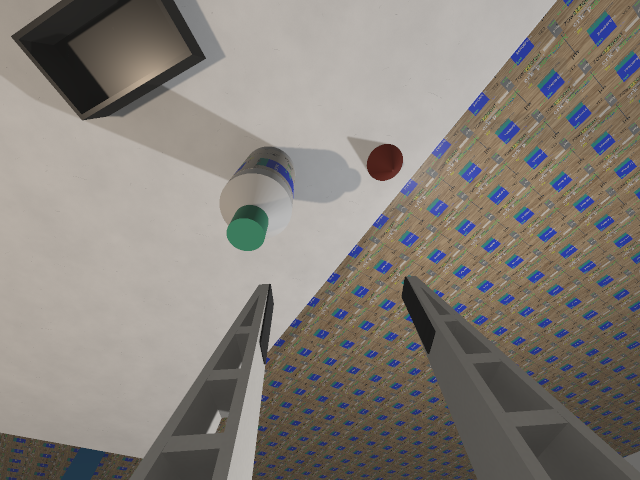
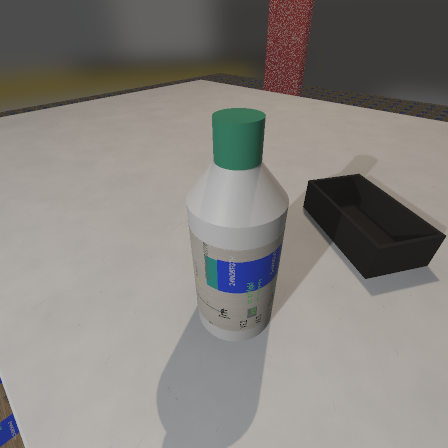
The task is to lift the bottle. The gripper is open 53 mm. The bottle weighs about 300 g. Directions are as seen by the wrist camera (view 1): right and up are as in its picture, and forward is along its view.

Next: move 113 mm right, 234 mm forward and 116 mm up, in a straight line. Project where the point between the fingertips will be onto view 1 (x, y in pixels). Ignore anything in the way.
(413, 166)

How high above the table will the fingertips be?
3 mm

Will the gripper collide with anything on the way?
Yes

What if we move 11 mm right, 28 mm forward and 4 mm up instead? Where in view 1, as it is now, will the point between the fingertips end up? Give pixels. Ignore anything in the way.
(356, 271)

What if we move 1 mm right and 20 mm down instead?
(341, 341)

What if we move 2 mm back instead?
(338, 291)

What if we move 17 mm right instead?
(380, 290)
